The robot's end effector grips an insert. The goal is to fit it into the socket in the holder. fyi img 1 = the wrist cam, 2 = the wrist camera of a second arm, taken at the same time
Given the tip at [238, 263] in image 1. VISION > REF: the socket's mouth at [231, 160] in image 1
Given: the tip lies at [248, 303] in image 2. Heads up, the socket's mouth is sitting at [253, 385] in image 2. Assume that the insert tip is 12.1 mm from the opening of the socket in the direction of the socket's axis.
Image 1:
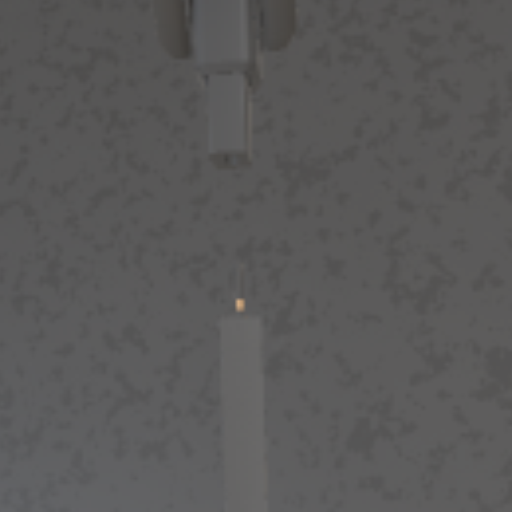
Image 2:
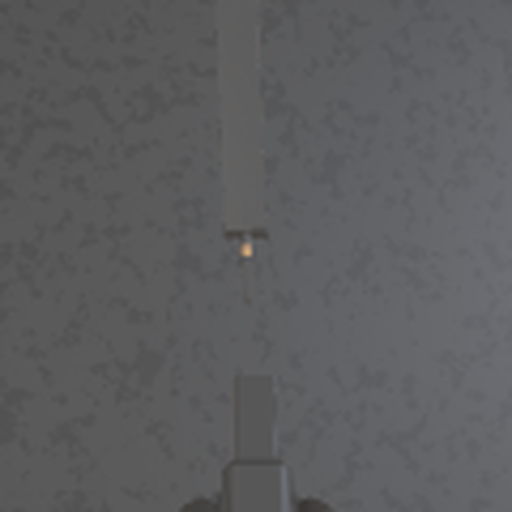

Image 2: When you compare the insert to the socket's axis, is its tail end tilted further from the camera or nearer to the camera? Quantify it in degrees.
12 degrees nearer
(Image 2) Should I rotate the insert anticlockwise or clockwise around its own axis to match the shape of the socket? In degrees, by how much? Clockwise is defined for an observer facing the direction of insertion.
Hard to tell from this view: probably between 2 degrees clockwise and 64 degrees anticlockwise. A closer look or another angle would help.
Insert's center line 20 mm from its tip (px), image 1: [243, 409]
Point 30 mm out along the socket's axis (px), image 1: [237, 395]
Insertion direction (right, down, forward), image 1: [-0.03, -1.00, 0.02]
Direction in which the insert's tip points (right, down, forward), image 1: [-0.02, -0.97, 0.23]
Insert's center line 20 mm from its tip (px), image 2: [242, 147]
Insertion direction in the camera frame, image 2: [0.00, 0.94, -0.34]
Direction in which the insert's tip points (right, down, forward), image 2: [0.03, 0.99, -0.14]
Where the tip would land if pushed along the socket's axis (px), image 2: [250, 397]
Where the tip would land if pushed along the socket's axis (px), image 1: [236, 172]
